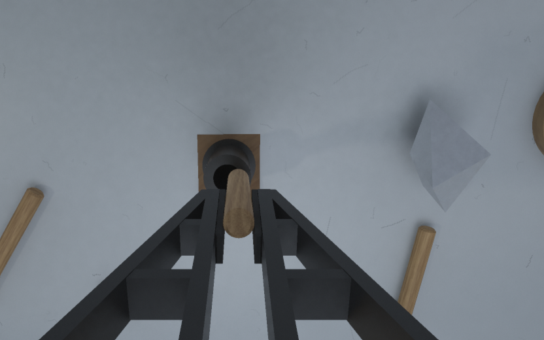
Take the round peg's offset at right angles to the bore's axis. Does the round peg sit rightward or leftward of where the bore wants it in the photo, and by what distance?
Rightward, 3 mm
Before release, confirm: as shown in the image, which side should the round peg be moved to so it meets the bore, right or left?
Left
